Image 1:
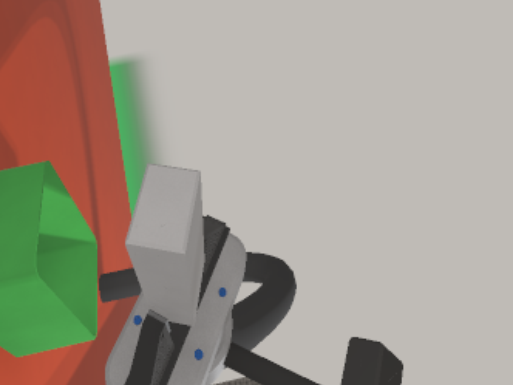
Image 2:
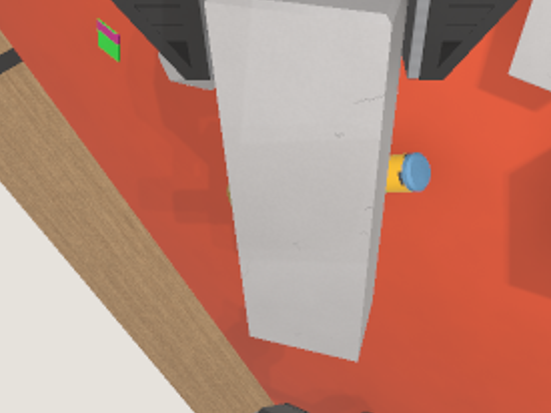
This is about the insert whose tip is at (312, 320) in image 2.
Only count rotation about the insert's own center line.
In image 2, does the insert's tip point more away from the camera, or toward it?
away
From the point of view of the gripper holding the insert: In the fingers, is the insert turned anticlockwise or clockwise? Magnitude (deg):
clockwise, 15°
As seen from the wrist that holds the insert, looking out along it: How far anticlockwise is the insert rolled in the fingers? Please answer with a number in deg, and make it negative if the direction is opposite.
-15
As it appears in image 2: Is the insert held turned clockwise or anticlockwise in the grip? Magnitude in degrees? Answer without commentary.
clockwise, 15°
